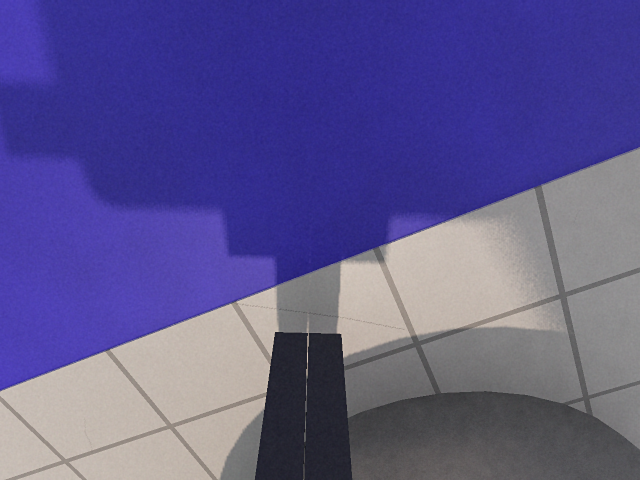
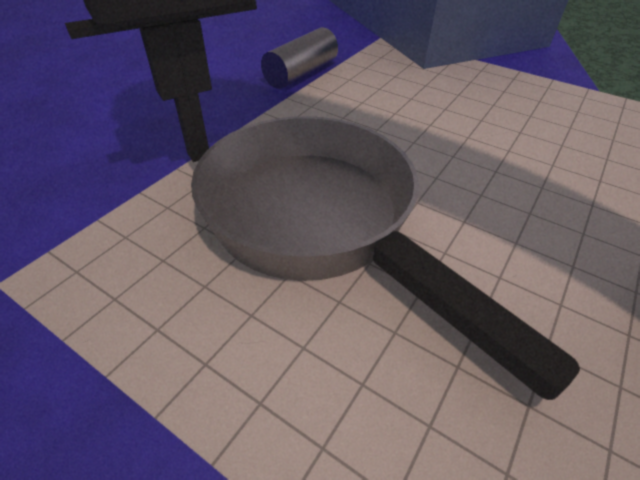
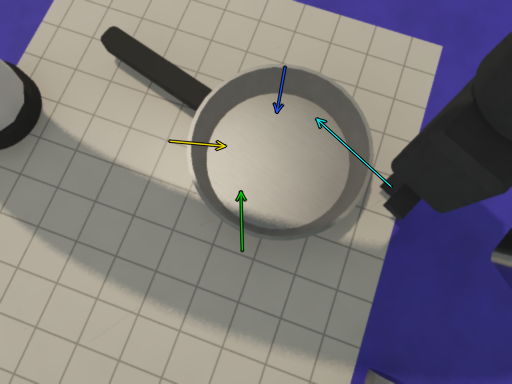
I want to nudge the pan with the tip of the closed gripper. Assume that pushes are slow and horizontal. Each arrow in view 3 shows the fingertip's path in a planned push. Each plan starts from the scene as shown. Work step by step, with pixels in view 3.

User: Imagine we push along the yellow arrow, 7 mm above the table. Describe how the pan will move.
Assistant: Center of mass: [270, 150]
Path: [169, 141] to [224, 146]
Looking along the push, its line passes 2 mm left of the center of mass.
That leaves almost no lever to turn it.
Answer: It slides along with almost no turn.

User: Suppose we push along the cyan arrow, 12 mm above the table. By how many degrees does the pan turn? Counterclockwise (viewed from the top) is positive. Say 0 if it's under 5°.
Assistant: Center of mass: [270, 150]
Path: [391, 186] to [317, 119]
Looking along the push, its line passes 54 mm right of the center of mass.
Pushing on the right turns it counterclockwise.
Answer: 28
